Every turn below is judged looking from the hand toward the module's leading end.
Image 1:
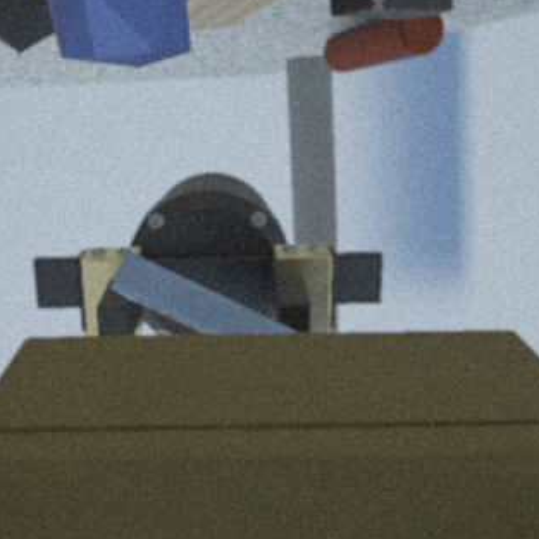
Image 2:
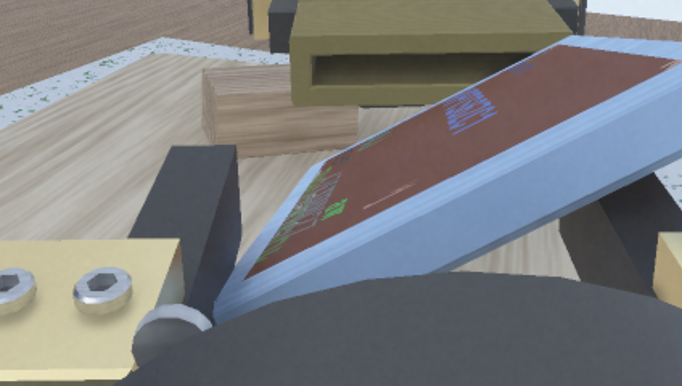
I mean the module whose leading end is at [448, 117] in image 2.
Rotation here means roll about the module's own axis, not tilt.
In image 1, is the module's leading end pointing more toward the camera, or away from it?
Toward
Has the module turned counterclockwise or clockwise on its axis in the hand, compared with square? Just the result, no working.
Counterclockwise
